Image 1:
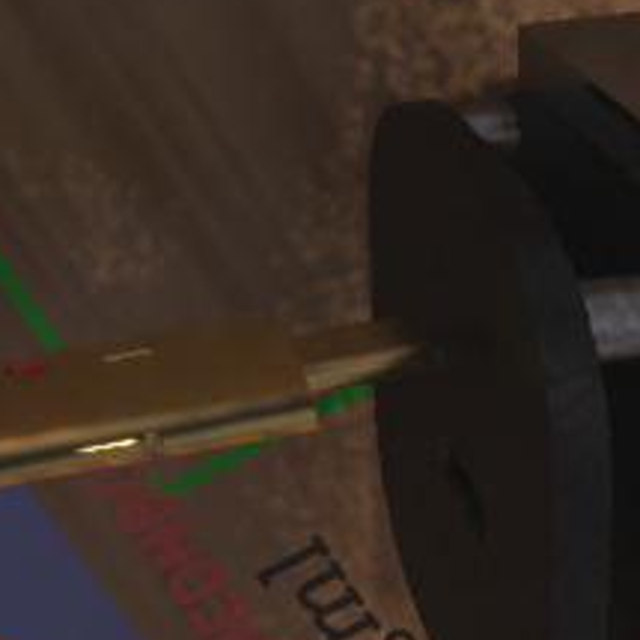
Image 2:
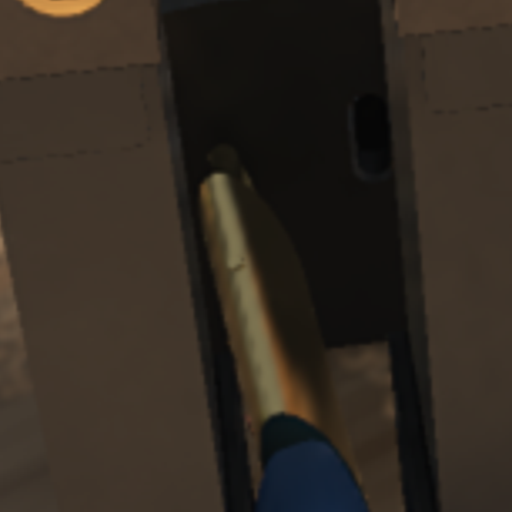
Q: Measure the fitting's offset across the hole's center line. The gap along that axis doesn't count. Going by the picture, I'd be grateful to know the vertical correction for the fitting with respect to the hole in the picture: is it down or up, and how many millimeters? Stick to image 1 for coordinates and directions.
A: Down, 10.1 mm

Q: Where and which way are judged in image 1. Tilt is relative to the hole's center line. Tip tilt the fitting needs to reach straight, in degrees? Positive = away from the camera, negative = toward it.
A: +3°

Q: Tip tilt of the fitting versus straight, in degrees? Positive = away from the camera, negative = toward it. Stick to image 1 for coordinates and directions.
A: -3°

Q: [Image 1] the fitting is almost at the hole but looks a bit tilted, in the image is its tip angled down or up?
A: its tip is angled up.

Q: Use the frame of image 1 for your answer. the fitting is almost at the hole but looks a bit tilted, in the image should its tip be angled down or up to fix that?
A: its tip should be angled down.

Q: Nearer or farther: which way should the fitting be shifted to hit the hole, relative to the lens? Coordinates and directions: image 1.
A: Farther
